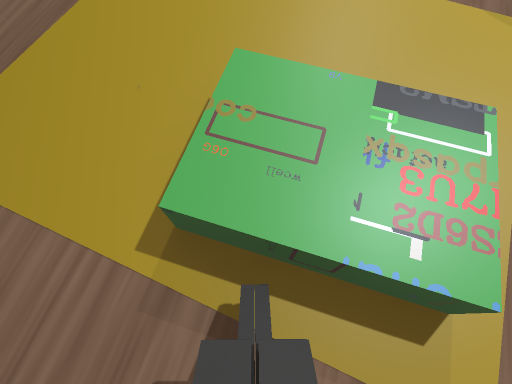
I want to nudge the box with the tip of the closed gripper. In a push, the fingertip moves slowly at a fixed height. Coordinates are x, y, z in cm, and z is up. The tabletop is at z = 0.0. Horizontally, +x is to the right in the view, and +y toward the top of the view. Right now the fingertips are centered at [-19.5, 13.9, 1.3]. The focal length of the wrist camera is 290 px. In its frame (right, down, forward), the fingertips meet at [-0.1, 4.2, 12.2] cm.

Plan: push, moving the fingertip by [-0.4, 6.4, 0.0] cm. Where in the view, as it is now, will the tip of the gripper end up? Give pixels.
[246, 159]

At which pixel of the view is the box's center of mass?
[332, 169]

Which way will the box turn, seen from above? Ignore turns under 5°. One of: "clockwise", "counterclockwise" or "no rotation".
clockwise

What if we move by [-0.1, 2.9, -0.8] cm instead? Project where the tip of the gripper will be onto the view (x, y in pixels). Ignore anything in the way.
[252, 231]

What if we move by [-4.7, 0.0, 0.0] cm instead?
[141, 292]
